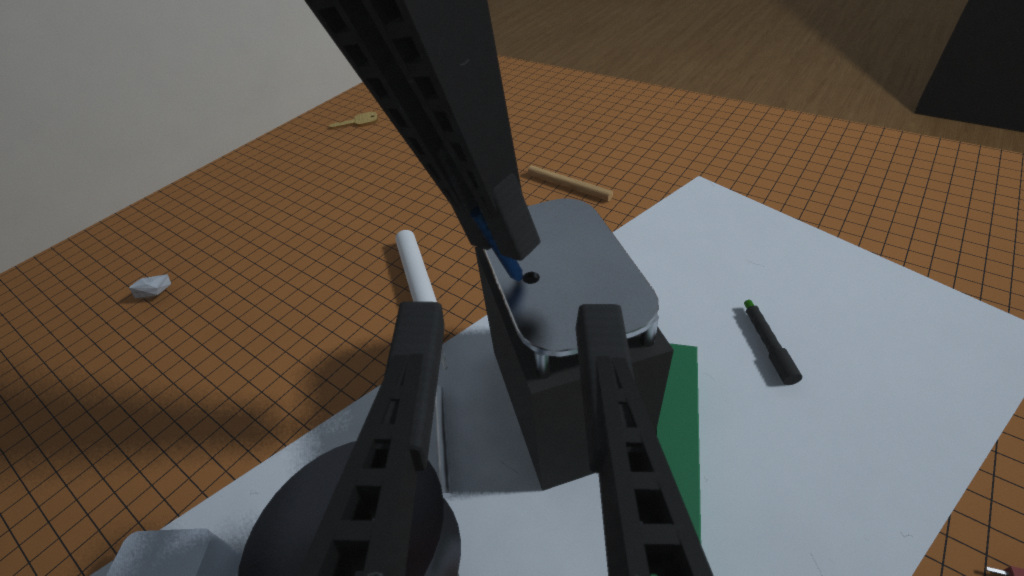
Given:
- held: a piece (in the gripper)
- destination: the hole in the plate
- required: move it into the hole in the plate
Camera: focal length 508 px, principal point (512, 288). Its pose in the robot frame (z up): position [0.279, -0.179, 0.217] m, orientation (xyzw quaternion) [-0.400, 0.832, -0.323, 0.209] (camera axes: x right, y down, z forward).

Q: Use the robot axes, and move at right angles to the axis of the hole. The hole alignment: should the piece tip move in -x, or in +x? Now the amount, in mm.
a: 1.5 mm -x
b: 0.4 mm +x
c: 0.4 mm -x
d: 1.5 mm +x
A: a
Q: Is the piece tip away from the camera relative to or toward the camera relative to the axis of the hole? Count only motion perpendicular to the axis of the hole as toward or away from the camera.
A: toward
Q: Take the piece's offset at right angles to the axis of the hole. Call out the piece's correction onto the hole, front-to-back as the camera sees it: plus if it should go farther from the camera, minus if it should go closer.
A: +1.0 mm
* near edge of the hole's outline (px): (531, 283)
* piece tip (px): (519, 278)
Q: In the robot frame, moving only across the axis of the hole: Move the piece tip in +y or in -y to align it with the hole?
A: -y
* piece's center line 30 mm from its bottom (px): (482, 219)
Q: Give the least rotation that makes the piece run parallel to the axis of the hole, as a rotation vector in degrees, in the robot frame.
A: [17, -8, 0]
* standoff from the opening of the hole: 1.3 mm
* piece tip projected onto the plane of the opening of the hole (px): (519, 280)
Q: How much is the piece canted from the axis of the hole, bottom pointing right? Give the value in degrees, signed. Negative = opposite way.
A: 18
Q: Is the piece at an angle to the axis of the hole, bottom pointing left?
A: no
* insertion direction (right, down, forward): [0.09, 0.70, 0.70]
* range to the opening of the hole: 18.3 cm
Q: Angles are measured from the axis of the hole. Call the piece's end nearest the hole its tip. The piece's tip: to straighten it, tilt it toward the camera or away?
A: Toward, by 3°.
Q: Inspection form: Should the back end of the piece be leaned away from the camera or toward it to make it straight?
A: The back end should be leaned 3° away from the camera.
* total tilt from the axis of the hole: 18°
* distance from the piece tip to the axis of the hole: 4.3 mm
